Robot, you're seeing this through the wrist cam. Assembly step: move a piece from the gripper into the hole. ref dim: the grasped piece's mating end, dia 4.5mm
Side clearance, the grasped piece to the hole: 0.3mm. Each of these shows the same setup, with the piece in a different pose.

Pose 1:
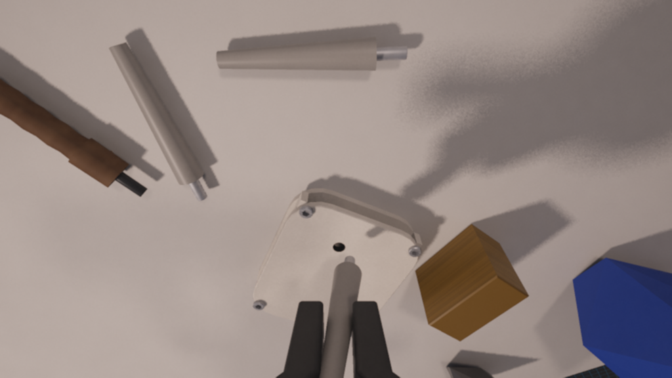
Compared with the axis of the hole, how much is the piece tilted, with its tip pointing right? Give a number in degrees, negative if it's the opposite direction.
6
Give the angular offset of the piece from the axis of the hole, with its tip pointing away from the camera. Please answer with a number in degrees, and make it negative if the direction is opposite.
14
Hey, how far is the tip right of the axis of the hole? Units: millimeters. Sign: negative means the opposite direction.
5
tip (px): (350, 260)
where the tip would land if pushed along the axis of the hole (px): (349, 242)

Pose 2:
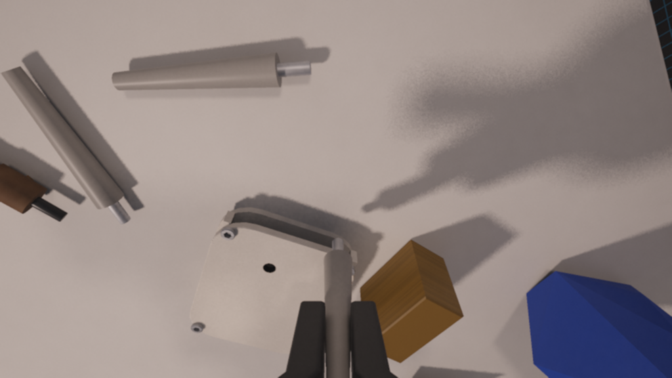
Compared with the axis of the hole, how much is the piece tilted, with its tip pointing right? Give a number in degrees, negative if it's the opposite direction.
0
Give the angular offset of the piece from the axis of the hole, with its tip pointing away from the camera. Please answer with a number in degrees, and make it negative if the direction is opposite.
0
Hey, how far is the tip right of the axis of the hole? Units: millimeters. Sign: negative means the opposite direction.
27
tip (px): (337, 242)
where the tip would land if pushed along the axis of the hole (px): (337, 241)

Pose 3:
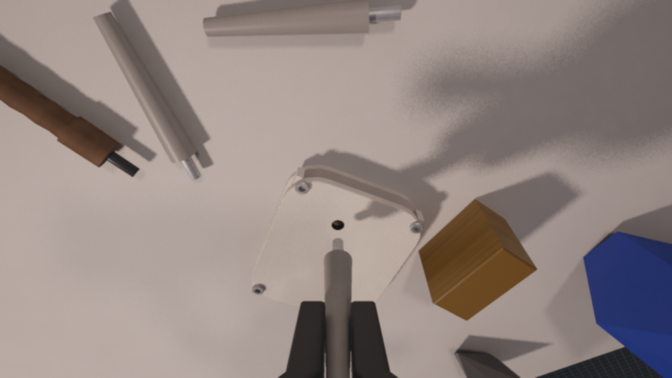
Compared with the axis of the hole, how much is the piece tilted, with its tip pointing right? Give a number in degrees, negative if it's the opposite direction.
0
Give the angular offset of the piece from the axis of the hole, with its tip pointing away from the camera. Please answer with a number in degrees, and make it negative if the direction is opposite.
0
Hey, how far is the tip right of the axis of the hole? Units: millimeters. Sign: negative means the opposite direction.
0
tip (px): (337, 242)
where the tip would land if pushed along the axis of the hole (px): (337, 225)

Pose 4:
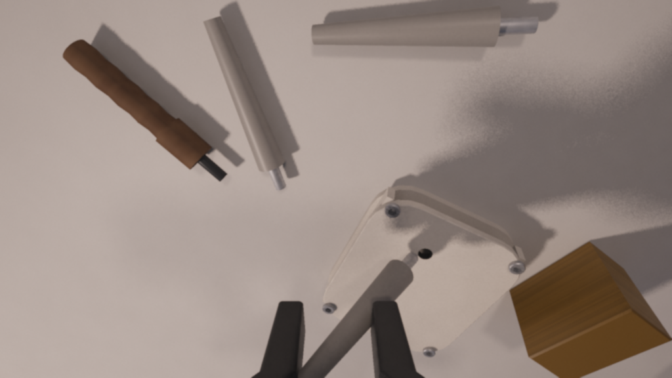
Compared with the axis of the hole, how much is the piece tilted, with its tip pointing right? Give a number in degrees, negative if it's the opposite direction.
26
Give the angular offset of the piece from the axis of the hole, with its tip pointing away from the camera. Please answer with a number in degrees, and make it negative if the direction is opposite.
5
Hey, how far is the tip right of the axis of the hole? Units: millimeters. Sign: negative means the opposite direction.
-5
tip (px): (413, 257)
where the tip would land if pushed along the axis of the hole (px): (413, 253)

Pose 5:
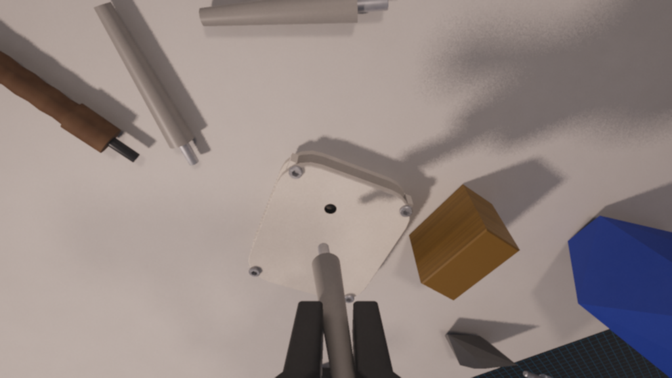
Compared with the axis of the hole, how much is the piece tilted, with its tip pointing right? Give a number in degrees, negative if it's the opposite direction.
-7
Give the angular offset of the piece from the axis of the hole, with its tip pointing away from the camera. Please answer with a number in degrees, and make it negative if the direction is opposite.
5
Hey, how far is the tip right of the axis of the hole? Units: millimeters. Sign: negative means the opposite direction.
-2
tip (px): (323, 247)
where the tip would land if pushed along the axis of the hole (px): (324, 215)

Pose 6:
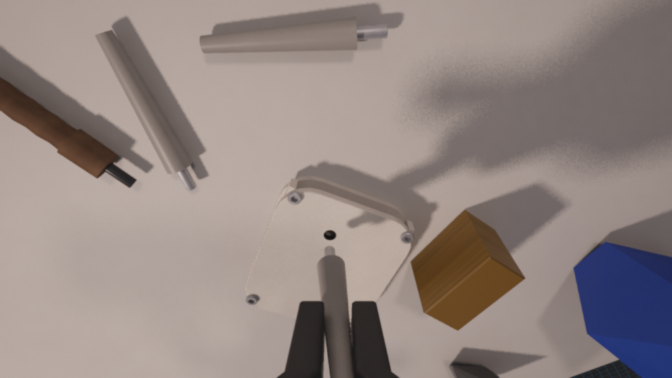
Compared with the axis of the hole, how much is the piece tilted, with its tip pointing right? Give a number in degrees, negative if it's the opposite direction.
-5
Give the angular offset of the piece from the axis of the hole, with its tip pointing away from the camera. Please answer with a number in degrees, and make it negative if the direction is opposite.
4
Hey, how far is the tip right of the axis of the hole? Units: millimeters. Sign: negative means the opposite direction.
0
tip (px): (329, 250)
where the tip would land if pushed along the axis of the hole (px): (329, 233)

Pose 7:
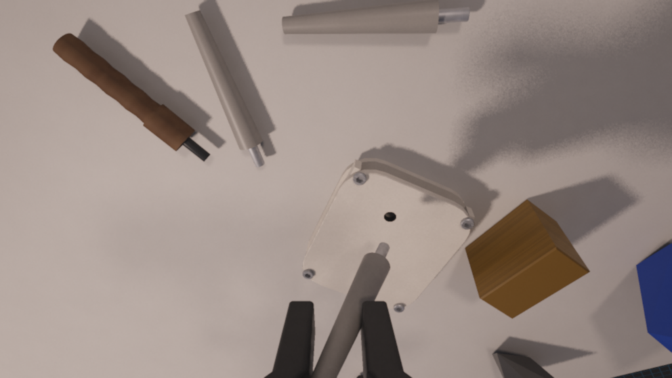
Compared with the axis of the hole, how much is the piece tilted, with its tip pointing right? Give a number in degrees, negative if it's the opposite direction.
17
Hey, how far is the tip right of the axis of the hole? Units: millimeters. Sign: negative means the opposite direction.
-3
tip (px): (384, 246)
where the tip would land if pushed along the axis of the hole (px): (383, 214)

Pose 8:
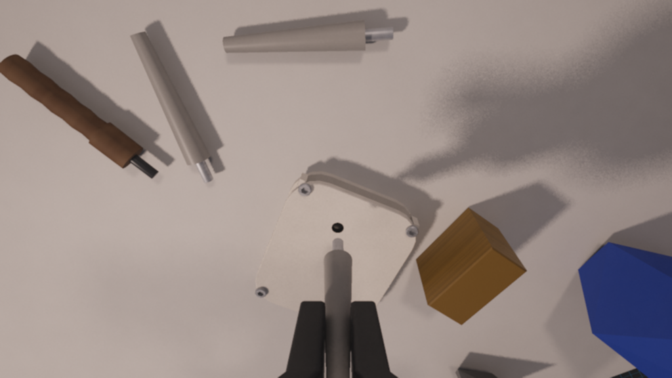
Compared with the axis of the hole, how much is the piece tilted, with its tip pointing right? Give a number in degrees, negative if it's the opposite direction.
-2
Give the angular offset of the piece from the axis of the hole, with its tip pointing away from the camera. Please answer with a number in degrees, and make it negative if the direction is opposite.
-6
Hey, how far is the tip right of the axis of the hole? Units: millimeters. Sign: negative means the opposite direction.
0
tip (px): (337, 242)
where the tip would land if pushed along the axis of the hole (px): (339, 218)
